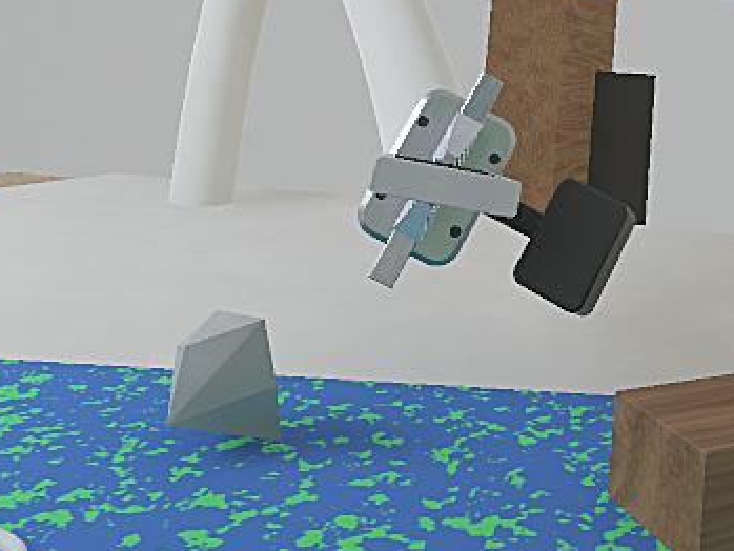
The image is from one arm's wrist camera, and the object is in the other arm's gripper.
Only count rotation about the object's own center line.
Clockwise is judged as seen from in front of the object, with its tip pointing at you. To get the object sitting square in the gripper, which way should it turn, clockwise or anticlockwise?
clockwise
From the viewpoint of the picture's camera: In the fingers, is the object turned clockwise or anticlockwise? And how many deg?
16 degrees anticlockwise
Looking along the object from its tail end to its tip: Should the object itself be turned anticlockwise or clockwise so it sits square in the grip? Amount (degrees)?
16 degrees anticlockwise
